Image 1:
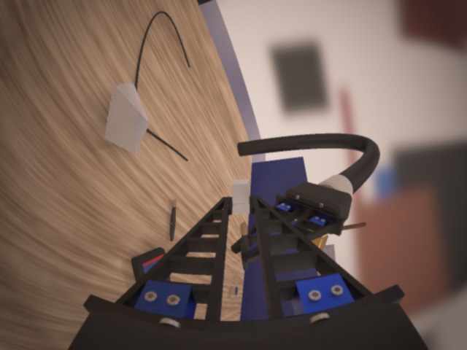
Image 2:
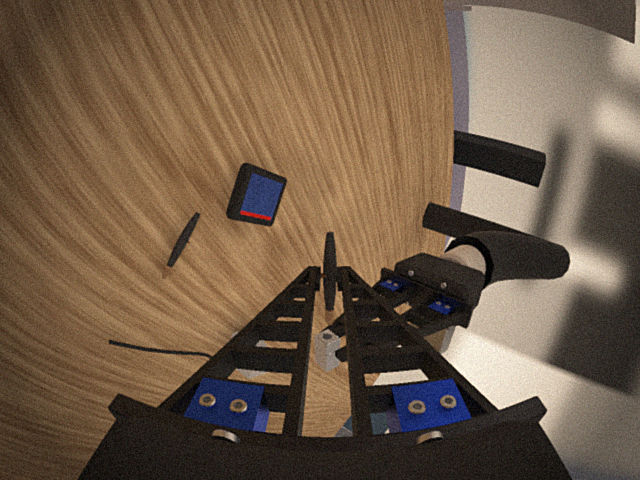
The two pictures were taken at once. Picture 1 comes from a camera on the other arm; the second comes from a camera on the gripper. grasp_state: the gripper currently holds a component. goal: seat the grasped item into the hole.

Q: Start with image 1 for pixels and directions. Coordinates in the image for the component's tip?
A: (244, 222)
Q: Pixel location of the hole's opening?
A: (241, 211)
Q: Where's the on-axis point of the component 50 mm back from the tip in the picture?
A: (245, 266)
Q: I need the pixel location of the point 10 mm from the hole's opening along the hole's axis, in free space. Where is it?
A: (241, 222)
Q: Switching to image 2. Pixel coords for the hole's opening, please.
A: (327, 336)
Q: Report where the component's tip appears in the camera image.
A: (329, 323)
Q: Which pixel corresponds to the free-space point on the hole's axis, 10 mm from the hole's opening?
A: (327, 323)
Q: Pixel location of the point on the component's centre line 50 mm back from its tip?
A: (330, 240)
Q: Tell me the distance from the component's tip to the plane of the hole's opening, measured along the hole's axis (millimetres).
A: 10.7 mm
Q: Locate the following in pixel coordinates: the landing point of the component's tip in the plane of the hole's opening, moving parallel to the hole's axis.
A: (329, 338)
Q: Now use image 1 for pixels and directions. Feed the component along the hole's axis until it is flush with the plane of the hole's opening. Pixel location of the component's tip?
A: (243, 211)
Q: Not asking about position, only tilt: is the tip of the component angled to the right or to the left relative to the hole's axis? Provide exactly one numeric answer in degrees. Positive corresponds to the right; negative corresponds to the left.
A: 0
